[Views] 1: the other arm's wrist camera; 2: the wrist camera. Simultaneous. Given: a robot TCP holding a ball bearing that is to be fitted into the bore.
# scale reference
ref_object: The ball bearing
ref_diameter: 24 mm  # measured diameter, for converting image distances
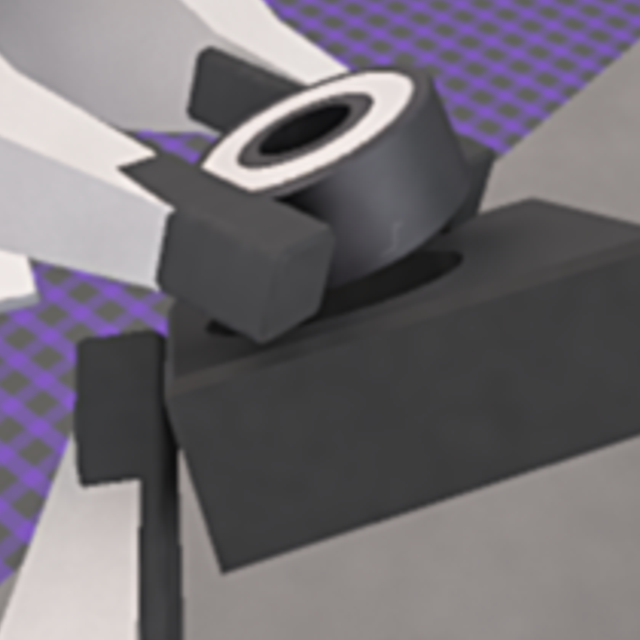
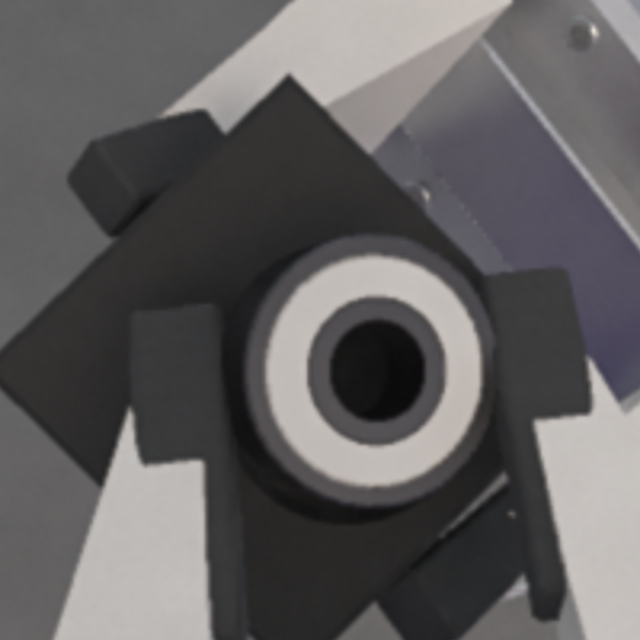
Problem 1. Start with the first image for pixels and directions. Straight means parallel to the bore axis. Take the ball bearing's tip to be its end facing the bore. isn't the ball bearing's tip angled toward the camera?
no

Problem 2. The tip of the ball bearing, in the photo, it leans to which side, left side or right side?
right

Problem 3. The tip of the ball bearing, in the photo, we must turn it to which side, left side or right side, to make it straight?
left

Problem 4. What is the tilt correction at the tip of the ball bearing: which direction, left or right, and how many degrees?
Left, 9.9°

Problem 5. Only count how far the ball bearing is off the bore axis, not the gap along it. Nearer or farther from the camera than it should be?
nearer

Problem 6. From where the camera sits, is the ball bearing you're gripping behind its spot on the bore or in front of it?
In front

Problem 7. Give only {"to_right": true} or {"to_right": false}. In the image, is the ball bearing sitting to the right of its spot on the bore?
{"to_right": true}

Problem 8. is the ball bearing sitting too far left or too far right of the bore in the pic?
too far right

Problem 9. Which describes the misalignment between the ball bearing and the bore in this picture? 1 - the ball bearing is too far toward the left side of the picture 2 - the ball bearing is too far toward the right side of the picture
2
